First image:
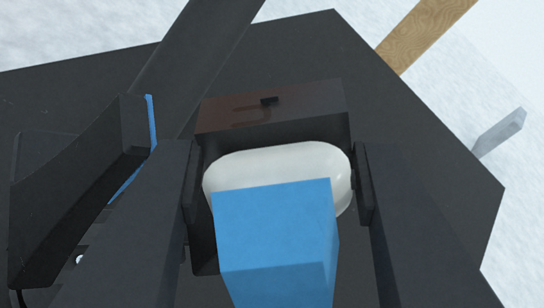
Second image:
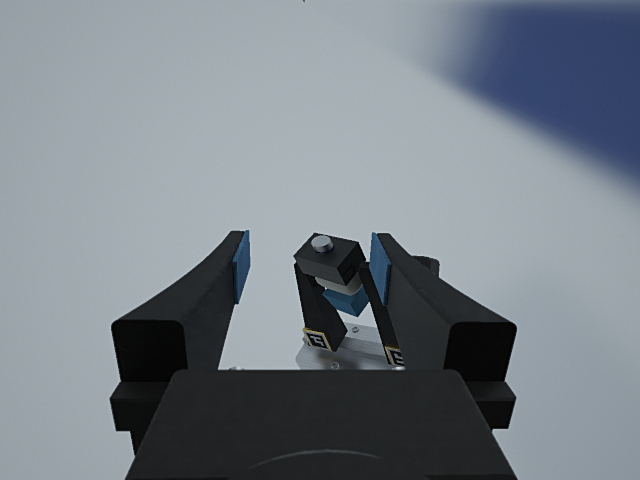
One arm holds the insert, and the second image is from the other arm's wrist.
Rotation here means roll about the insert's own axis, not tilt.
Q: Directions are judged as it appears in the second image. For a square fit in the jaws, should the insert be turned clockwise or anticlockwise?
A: anticlockwise
